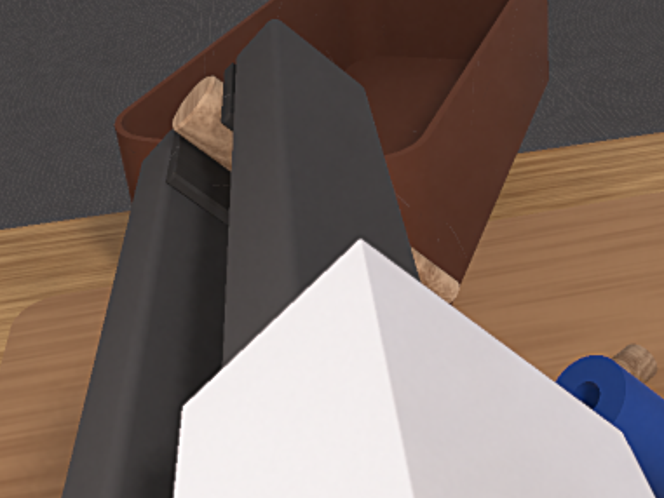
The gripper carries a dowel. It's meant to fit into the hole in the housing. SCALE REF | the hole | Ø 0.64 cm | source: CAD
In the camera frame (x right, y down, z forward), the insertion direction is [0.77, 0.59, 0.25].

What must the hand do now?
It's lined up and straight, so push it straight in.
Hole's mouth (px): [585, 397]
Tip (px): [448, 292]
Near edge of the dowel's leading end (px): [455, 297]
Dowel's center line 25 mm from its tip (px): [343, 214]
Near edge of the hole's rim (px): [596, 405]
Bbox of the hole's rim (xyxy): [571, 381, 600, 413]
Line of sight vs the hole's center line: 47 degrees
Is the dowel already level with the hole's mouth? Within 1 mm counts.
No
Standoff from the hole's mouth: 36 mm
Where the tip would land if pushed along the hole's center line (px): [585, 395]
